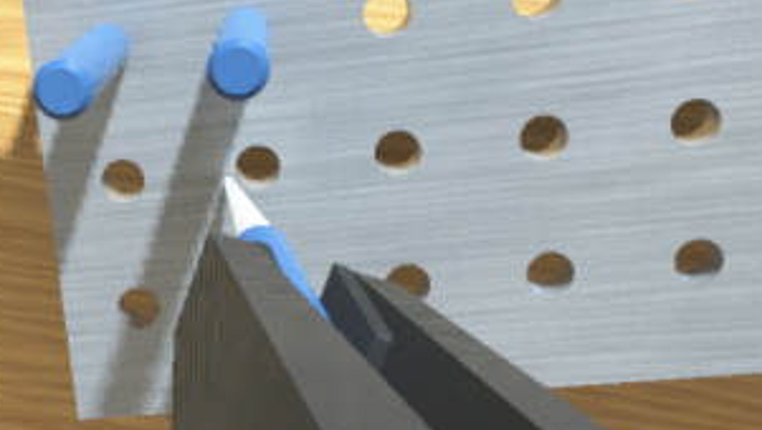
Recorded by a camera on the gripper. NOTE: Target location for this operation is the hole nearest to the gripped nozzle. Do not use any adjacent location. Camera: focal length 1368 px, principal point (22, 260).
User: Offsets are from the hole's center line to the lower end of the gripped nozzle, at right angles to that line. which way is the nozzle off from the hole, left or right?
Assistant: left
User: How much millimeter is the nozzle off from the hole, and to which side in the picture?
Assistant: 4.7 mm to the left
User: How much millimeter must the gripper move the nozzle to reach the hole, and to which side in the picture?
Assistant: 4.7 mm to the right
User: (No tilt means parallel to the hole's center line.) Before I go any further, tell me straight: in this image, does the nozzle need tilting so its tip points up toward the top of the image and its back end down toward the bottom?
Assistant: No
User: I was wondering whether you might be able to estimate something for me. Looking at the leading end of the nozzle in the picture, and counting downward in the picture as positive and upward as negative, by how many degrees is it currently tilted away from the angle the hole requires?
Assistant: -3°
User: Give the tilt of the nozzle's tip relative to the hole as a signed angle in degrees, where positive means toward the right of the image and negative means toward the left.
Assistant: -8°
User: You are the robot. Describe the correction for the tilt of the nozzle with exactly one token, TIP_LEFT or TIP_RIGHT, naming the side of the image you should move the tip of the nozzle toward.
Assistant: TIP_RIGHT
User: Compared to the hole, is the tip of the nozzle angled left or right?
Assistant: Left.
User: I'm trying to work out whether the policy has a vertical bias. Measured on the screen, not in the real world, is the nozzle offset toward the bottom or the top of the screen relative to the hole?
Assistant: Bottom
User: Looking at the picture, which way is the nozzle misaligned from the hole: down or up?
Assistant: Down
